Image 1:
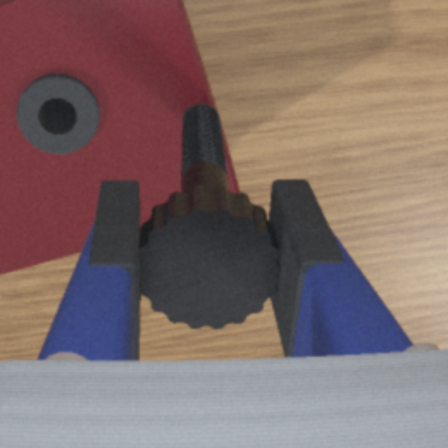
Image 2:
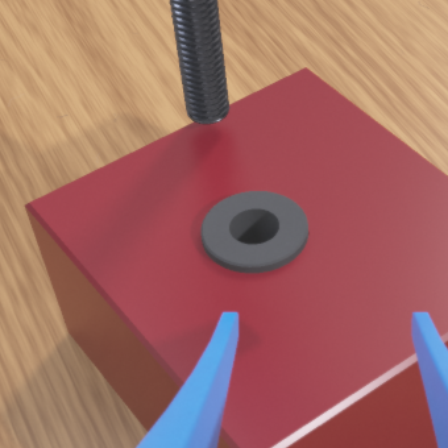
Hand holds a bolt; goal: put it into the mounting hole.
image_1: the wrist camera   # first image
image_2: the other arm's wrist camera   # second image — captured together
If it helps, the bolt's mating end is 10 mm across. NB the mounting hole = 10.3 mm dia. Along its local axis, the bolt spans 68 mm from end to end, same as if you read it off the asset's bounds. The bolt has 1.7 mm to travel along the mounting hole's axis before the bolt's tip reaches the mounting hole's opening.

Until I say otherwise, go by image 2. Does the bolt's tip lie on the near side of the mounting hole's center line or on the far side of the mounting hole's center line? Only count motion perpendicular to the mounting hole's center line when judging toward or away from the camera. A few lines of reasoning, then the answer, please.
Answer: Image 2: tip at [208, 110], mounting hole at [254, 226]
Image 1: tip at [201, 120], mounting hole at [57, 116]
Let g be the gap along the axis, d the offset away from image 2's camera, and s the offset to the right in image 2
s ≈ -6.7 mm
In image 2 it looks 26.8 mm out along the axis: 0.71 g + 0.7 d + 0.02 s = 26.8
In image 1 it looks 34.4 mm across the axis (right is positive): 0.98 d + 0.2 s = 34.4
Solving: g = 2.0 mm, d = 36.5 mm
Final answer: Far side
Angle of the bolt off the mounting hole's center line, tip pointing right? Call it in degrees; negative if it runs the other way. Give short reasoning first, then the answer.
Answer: Tip at [208, 110]
20 mm back along its center line: [198, 37]
If it were straight, that would be at [197, 34]
The difference has a component of 0.8 px right
At about 4.8 px/mm, that's 0.8 / 4.8 = 0.2 mm
Its tail end leans asin(0.2 / 20) = 1° that way, so its tip points left
Final answer: -1
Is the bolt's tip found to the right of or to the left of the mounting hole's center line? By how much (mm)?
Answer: 6.7 mm left
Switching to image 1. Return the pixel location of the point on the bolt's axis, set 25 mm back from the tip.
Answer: [203, 161]
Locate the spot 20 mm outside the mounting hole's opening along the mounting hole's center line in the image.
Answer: [45, 147]
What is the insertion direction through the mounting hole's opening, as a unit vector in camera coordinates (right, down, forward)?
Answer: [-0.01, -0.51, 0.86]
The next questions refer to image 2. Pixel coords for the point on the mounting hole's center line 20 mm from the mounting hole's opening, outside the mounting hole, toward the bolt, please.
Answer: [246, 150]
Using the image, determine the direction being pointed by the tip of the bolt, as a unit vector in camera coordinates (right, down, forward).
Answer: [0.02, 0.61, 0.79]
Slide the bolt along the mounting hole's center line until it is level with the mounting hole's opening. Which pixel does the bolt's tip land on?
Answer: [209, 117]
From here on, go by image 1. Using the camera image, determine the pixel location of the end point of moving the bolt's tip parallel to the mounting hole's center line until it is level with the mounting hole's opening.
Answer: [200, 118]
